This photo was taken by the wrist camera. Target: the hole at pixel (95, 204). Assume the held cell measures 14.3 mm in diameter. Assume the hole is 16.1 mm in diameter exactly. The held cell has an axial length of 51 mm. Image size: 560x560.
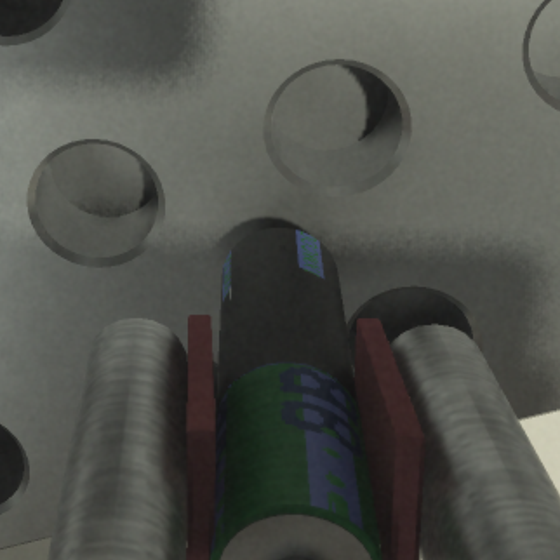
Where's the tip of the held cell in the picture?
(279, 277)
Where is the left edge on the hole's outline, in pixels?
(34, 198)
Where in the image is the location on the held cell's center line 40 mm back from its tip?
(291, 496)
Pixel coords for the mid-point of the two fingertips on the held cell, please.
(281, 380)
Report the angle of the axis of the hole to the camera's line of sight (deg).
25°
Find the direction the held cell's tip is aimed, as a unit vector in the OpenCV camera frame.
[0.12, -0.34, 0.93]
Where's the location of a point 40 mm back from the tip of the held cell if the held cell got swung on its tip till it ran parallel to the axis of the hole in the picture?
(299, 483)
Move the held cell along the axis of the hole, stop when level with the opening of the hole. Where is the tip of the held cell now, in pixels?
(277, 258)
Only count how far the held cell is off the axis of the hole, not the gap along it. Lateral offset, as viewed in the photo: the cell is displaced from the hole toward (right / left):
Right
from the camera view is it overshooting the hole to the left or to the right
to the right
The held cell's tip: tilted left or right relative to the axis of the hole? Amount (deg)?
Right, 1°
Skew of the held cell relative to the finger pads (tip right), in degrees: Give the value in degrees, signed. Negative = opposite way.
+3
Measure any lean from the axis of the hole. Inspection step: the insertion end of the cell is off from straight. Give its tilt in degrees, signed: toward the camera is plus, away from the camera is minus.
2°
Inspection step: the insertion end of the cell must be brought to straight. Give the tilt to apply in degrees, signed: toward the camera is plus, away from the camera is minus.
-2°
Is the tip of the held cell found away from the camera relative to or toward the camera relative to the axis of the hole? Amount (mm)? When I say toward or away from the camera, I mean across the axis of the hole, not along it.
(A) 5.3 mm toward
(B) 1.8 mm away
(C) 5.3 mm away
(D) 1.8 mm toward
C
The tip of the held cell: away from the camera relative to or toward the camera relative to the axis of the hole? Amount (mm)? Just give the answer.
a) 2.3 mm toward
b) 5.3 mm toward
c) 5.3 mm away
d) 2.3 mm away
c
